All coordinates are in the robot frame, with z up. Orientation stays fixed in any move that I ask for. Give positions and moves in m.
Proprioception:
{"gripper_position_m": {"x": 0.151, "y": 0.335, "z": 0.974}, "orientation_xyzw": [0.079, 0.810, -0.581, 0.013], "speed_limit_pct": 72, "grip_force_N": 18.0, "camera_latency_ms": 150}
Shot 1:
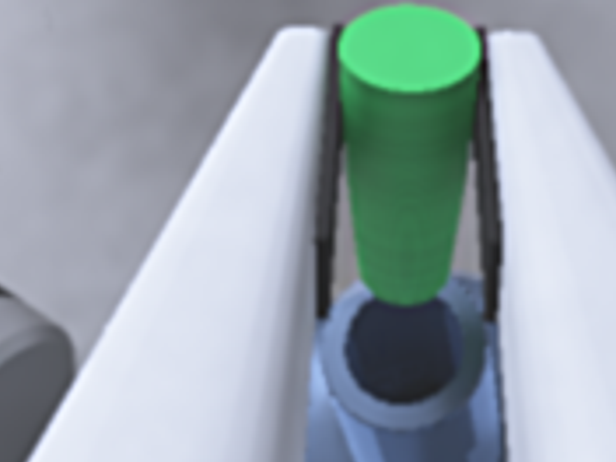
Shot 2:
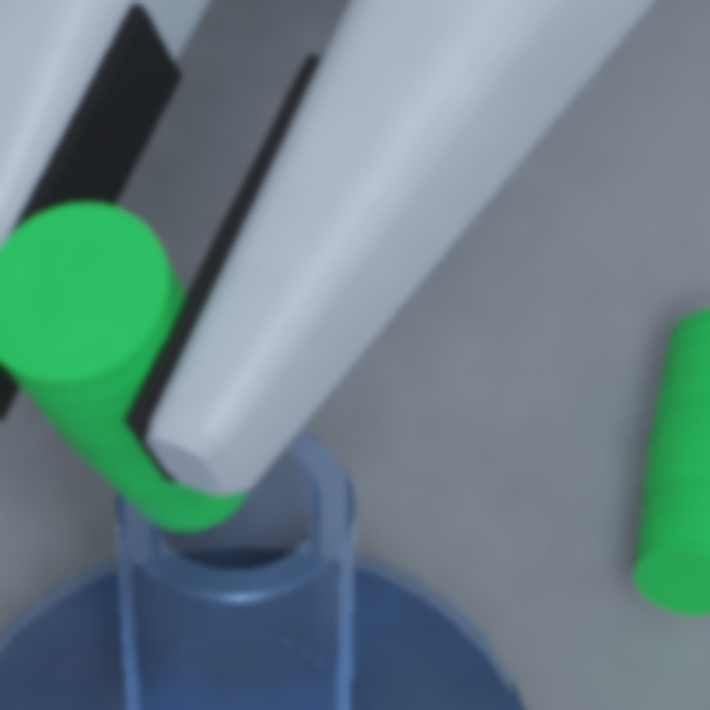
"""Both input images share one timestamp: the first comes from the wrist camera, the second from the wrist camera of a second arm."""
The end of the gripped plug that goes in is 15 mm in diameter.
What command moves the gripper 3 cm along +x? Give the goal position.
{"x": 0.181, "y": 0.335, "z": 0.974}
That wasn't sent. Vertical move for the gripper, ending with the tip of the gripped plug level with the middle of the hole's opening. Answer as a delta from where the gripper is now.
{"x": 0.000, "y": 0.000, "z": -0.010}
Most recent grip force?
18.0 N
